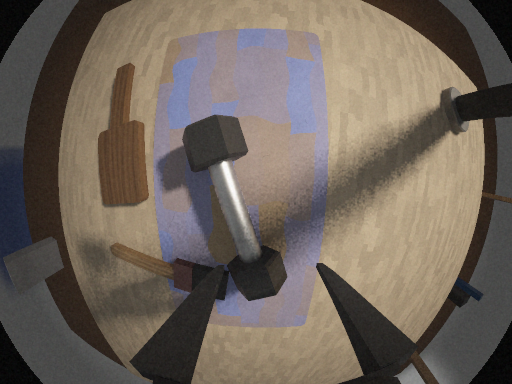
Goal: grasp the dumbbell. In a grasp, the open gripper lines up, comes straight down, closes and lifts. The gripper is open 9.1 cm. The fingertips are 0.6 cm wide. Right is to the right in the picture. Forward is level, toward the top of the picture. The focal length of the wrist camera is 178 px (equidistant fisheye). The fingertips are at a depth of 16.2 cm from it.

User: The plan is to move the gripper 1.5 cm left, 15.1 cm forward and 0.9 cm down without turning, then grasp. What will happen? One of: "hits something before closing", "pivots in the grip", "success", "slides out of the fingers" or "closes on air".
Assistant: closes on air

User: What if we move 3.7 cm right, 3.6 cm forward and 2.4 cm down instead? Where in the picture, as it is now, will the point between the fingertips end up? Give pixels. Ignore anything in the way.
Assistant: [305, 224]

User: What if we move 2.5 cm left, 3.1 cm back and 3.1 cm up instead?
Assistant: [243, 311]
